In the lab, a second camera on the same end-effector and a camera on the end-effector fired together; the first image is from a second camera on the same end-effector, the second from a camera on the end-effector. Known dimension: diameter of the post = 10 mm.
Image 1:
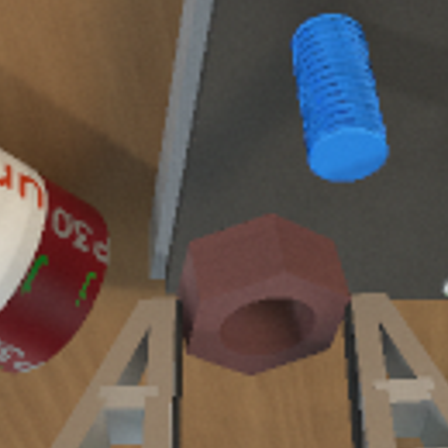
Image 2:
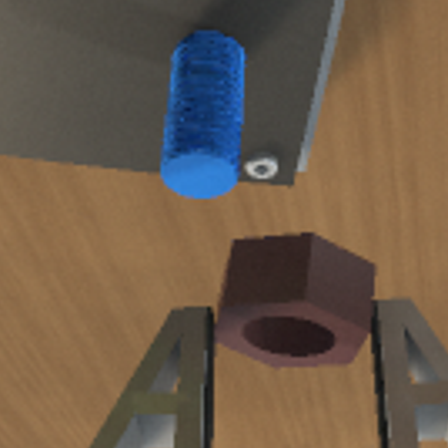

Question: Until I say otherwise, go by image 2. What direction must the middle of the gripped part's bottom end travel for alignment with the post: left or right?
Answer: left
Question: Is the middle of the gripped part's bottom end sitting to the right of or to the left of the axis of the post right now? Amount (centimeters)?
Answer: 1.2 cm right
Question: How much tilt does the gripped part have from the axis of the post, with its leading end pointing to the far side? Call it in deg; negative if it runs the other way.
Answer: -4
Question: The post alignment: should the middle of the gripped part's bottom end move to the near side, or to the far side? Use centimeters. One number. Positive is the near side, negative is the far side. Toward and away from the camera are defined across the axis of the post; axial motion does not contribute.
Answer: -0.2
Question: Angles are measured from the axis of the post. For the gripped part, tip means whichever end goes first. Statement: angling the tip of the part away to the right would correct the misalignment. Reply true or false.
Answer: false
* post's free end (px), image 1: (348, 157)
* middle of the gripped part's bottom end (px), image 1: (254, 266)
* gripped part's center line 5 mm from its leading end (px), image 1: (262, 301)
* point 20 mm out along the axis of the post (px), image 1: (371, 295)
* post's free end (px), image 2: (199, 176)
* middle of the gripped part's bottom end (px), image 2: (297, 269)
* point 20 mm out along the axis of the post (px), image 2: (187, 317)
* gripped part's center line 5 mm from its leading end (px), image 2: (292, 308)
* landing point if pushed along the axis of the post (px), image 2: (298, 170)
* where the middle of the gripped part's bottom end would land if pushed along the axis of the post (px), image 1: (246, 169)
